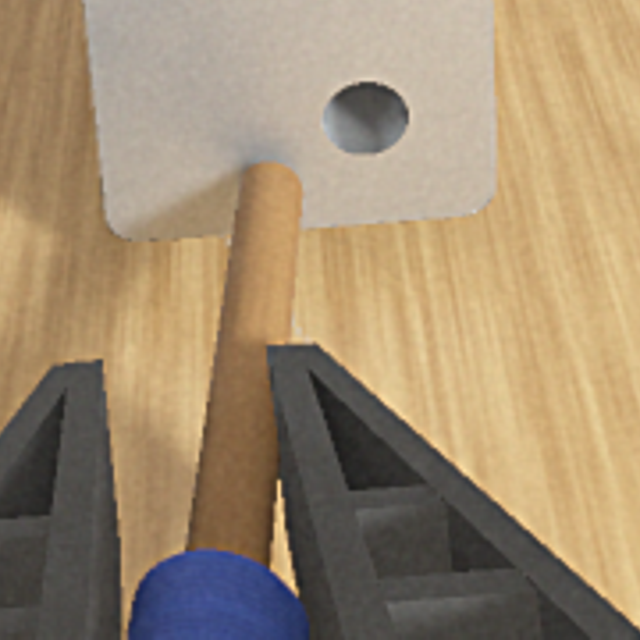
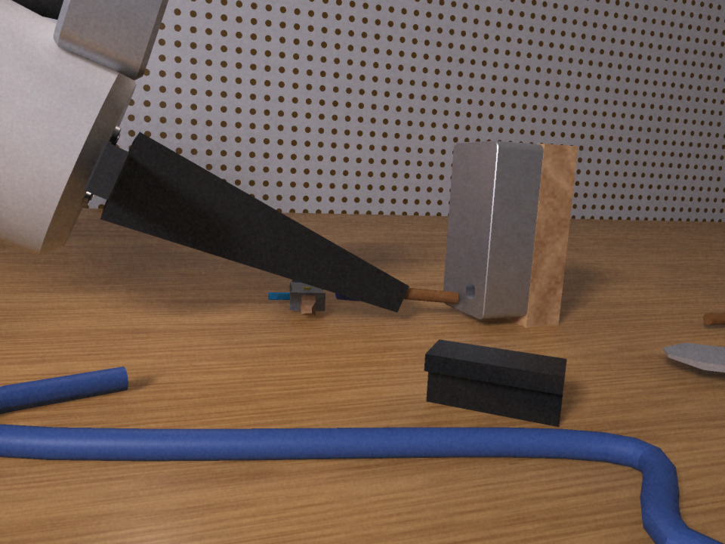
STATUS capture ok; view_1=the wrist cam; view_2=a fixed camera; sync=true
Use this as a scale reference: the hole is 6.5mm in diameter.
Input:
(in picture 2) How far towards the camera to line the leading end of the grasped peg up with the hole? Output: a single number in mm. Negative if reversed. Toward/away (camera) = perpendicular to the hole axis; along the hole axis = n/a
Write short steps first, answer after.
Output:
Picture 2: leading end at (456, 297), hole at (470, 290)
Picture 1: leading end at (271, 190), hole at (365, 118)
Let g be the gap along the axis, d the offset away from picture 2's camera, and s the offset downward in picture 2
s ≈ 2.6 mm
In picture 2 it looks 5.8 mm out along the axis: 0.83 g + 0.56 d = 5.8
In picture 1 it looks -8.2 mm across the axis (right is positive): -1.0 d + 0.05 s = -8.2
Solving: g = 1.4 mm, d = 8.3 mm
Answer: 8.3
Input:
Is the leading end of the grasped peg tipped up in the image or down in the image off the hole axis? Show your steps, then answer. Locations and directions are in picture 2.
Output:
Leading end at (456, 297)
20 mm back along its center line: (409, 293)
If it were straight, that would be at (412, 300)
The difference has a component of 6.7 px up in the image
At about 2.54 px/mm, that's 6.7 / 2.54 = 2.6 mm
Its rear end leans asin(2.6 / 20) = 7° that way, so its leading end points down in the image
Answer: Down
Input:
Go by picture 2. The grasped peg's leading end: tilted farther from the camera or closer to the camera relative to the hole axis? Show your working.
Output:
If it were straight, the grasped peg would be seen about 58° from end-on
It's seen about 67° from end-on
Its rear end leans 67 - 58 = 9° farther from the camera, so its leading end points closer to the camera
Answer: Closer
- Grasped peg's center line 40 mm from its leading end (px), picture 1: (220, 619)
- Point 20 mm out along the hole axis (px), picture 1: (419, 309)
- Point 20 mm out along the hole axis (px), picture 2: (425, 292)
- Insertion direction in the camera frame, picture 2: [0.92, -0.03, 0.39]
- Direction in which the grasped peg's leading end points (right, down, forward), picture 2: [0.97, 0.10, 0.24]
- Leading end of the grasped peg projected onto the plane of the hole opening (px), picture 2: (459, 297)
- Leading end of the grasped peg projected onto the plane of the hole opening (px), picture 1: (268, 177)
